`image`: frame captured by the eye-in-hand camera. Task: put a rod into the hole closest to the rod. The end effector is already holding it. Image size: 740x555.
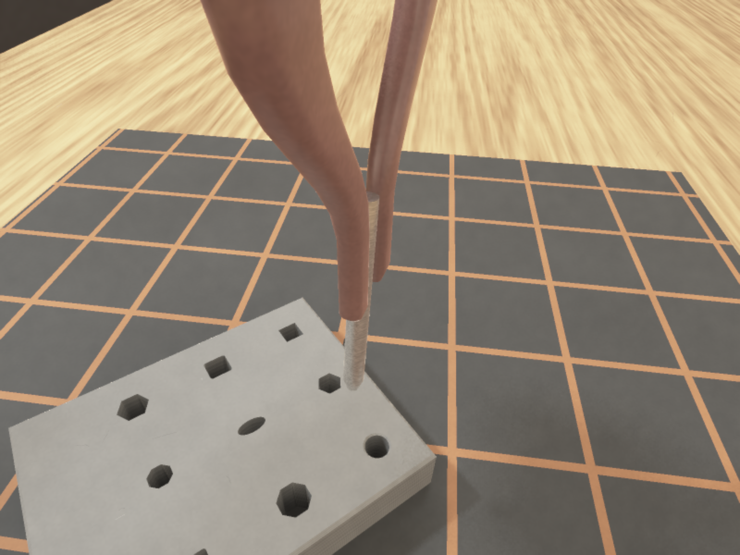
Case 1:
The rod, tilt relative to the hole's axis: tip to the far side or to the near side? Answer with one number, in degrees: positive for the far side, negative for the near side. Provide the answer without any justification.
-9
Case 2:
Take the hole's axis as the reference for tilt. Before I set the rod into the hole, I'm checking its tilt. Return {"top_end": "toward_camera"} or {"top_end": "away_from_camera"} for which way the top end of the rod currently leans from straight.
{"top_end": "away_from_camera"}
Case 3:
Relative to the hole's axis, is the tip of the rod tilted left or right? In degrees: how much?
Left, 3°
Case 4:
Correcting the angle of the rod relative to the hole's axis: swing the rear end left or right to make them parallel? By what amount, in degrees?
Left, 3°
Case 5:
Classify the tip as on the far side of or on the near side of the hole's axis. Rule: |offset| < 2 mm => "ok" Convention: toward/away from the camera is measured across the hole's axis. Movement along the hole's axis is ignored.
ok
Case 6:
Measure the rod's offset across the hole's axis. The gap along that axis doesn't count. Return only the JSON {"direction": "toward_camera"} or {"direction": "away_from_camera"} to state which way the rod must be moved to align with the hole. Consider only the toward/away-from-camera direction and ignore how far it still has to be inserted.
{"direction": "toward_camera"}
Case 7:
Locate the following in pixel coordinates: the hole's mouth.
(377, 445)
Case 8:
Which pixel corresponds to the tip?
(352, 386)
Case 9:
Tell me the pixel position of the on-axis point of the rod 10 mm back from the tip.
(355, 350)
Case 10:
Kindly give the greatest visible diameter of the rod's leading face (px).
12 px
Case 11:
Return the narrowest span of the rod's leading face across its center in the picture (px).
9 px
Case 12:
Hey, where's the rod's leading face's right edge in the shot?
(358, 386)
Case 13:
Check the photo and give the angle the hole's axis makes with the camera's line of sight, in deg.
29°
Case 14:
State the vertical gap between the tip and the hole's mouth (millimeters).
22 mm
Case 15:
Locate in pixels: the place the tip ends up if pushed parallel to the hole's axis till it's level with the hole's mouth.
(353, 440)
